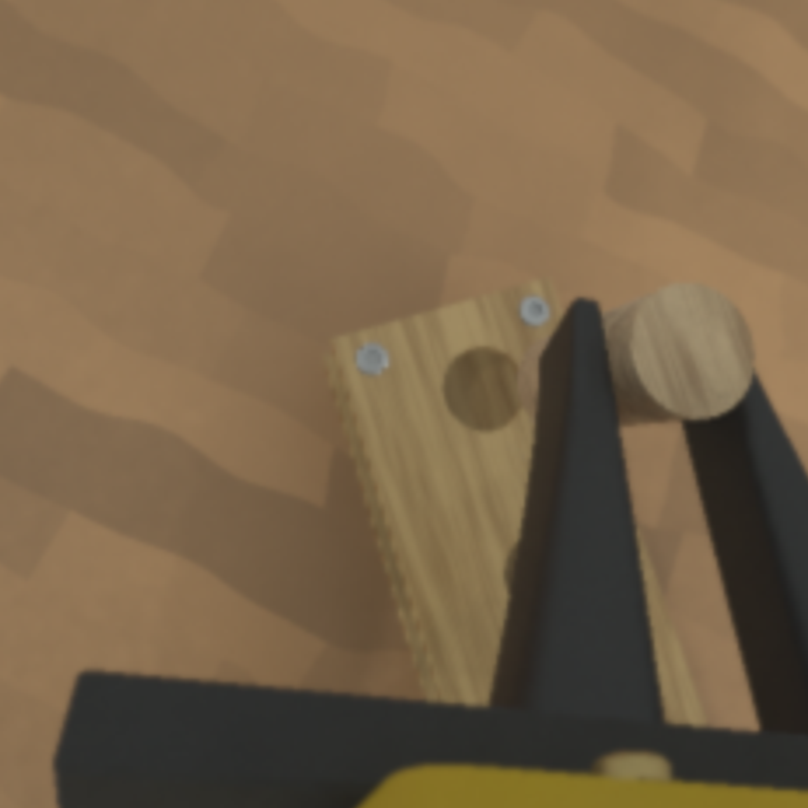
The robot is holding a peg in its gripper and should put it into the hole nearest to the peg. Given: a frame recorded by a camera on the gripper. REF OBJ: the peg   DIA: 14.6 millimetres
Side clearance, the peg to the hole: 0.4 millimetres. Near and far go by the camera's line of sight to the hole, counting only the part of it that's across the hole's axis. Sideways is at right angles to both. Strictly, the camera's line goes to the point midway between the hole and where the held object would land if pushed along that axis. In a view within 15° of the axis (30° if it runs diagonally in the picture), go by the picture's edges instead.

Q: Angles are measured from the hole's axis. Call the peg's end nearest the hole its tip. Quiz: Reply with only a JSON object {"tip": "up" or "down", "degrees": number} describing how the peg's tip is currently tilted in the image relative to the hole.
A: {"tip": "up", "degrees": 3}
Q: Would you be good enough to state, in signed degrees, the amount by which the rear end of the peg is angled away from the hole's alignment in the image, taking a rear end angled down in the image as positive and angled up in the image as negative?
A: +3°
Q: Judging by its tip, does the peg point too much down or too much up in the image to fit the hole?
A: up
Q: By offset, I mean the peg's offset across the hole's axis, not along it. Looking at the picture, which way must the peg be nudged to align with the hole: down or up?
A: Up
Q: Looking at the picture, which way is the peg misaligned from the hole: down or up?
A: Down
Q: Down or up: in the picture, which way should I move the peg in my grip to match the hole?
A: up
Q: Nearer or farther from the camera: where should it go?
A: nearer
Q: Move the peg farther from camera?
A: No
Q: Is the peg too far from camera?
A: Yes
